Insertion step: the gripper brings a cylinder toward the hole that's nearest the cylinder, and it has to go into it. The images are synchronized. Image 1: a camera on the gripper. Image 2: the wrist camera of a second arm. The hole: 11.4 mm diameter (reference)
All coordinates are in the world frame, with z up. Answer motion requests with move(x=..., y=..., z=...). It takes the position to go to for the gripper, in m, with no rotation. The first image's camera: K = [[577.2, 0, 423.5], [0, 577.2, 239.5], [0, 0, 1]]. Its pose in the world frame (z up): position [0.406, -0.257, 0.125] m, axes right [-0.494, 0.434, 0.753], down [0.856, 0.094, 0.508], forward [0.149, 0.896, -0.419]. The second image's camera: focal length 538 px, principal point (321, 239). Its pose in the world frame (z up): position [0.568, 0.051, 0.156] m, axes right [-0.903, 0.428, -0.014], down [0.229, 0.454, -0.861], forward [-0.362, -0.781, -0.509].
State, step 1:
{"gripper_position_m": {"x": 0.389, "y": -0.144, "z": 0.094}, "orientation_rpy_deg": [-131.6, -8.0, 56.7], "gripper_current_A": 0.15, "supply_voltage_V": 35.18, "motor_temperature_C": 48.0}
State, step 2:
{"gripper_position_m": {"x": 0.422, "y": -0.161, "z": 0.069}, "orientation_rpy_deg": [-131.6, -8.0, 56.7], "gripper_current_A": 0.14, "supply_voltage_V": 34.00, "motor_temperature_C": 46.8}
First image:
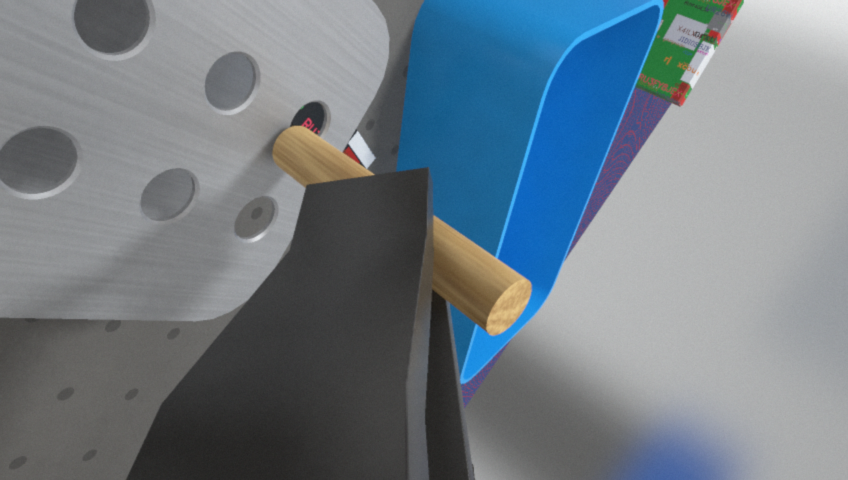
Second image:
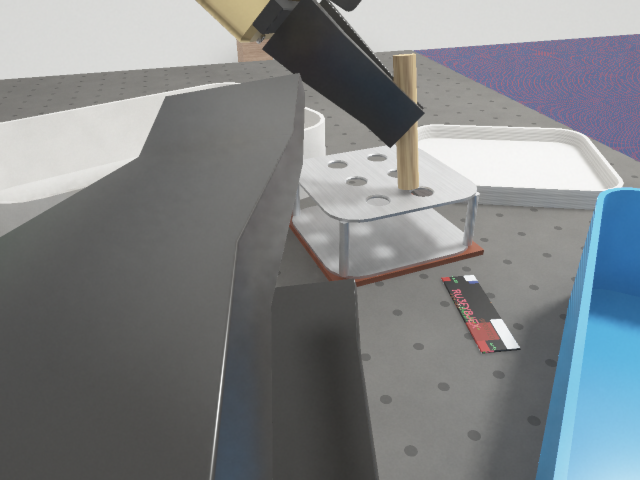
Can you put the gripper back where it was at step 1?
move(x=0.389, y=-0.144, z=0.094)
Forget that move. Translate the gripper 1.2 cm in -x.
move(x=0.410, y=-0.161, z=0.069)
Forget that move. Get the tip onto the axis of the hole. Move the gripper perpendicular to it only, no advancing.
move(x=0.416, y=-0.157, z=0.069)
